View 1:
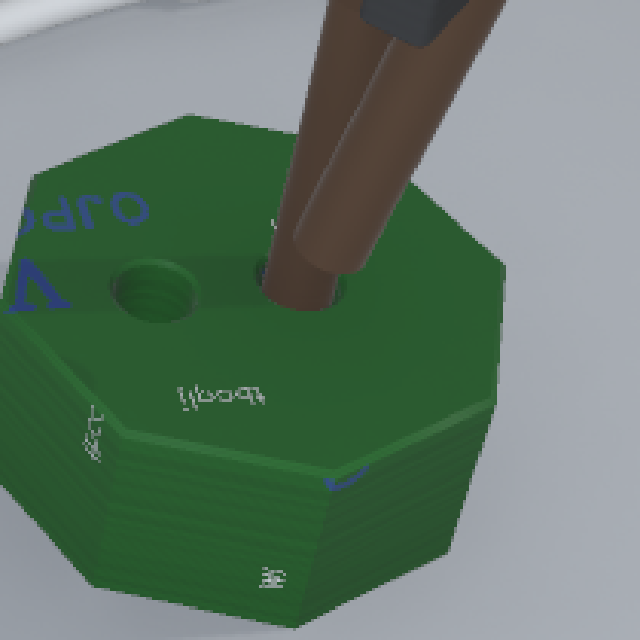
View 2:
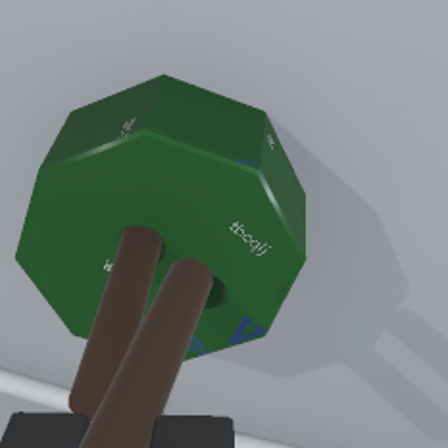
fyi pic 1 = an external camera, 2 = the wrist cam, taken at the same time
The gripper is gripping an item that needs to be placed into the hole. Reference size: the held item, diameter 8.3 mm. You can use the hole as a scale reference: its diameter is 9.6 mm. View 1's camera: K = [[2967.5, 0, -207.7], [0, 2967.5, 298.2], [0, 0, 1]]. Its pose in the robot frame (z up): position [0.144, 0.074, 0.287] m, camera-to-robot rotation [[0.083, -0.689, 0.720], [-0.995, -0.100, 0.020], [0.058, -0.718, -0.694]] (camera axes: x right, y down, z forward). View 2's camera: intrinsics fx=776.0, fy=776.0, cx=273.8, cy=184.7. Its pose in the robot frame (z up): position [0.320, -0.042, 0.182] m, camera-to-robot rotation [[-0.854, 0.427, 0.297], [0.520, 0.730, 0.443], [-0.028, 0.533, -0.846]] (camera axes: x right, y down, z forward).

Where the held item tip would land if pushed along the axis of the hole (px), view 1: (299, 367)
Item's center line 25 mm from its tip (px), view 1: (420, 74)
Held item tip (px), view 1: (329, 246)
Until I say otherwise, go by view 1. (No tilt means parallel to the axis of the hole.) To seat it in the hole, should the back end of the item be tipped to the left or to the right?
left
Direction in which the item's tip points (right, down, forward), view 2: [0.12, -0.39, 0.91]
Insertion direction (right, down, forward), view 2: [0.03, -0.53, 0.85]
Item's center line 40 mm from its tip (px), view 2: (123, 429)
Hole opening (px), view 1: (155, 290)
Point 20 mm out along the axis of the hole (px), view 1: (181, 158)
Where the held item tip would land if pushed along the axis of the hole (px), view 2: (201, 219)
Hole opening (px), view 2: (203, 293)
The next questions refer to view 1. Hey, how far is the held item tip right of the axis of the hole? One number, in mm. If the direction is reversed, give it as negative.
18
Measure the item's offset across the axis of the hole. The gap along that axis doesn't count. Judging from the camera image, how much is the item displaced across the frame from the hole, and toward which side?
18 mm toward the right
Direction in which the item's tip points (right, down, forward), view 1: [-0.24, 0.68, 0.69]
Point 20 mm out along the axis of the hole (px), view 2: (192, 361)
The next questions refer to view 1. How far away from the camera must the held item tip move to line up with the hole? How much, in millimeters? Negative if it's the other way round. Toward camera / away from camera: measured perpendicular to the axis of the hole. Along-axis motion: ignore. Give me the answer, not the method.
7
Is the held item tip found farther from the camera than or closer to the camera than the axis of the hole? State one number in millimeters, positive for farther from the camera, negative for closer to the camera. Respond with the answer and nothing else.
-7
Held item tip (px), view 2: (190, 278)
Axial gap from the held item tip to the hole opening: 18 mm
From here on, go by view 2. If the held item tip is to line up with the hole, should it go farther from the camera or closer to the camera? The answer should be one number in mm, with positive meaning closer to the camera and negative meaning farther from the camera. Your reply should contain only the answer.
-19
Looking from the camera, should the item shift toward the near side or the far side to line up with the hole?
Far side
